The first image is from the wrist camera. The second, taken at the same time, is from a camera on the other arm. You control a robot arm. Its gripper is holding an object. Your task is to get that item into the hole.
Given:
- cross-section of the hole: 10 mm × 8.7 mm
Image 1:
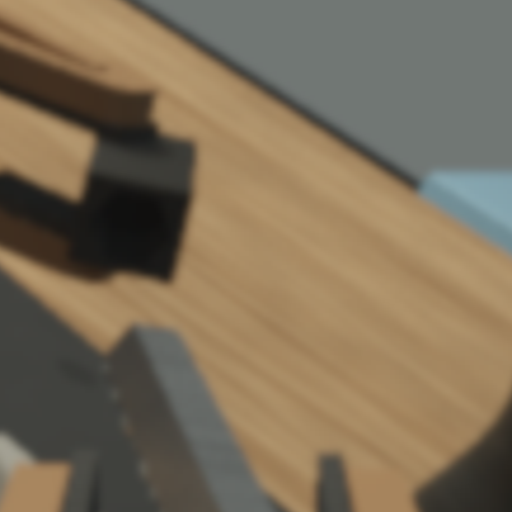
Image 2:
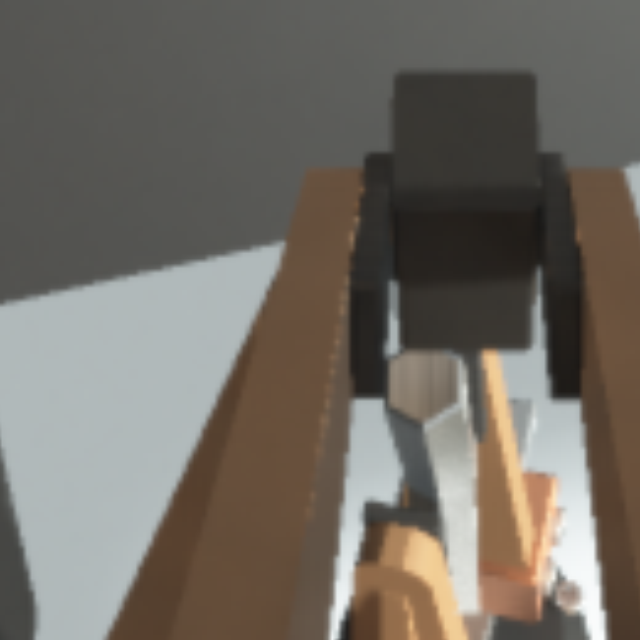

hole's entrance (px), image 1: (129, 228)
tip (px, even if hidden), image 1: (145, 362)
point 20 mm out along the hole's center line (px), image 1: (119, 285)
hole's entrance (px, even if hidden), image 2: (465, 285)
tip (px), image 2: (422, 382)
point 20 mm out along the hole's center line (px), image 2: (466, 385)
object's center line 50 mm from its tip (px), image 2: (442, 471)
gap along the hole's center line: 28.0 mm
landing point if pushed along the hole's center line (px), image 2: (416, 244)
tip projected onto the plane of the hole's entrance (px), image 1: (155, 271)
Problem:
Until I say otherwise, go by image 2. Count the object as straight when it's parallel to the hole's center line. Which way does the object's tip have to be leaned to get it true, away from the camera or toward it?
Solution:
Away
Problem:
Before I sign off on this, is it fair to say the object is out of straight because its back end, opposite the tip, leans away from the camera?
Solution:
Yes
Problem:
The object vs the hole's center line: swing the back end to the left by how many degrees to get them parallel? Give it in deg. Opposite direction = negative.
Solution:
2
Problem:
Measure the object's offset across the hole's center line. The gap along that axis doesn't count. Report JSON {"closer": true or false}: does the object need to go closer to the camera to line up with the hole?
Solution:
{"closer": true}
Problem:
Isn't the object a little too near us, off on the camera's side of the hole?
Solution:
No
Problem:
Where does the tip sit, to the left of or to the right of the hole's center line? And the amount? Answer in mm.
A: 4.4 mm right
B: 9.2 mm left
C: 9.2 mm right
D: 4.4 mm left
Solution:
D
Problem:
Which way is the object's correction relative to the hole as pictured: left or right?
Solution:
Right
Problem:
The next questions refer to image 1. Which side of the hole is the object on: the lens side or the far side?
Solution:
the far side
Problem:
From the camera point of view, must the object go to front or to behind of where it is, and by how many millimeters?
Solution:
To front, 4.8 mm
